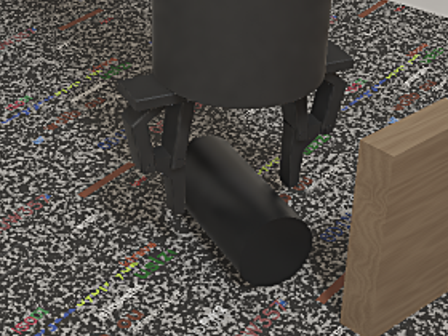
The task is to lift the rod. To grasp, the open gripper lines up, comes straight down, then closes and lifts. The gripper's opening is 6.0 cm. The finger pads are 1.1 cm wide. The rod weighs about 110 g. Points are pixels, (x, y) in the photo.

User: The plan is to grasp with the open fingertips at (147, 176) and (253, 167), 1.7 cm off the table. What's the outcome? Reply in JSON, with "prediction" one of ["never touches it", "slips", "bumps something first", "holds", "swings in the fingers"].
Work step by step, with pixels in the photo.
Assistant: Way in: clear.
The fingers overlap it by 2.5 cm from their tips.
They meet a corner or a slope.
That's too steep for friction to hold.
Answer: {"prediction": "slips"}
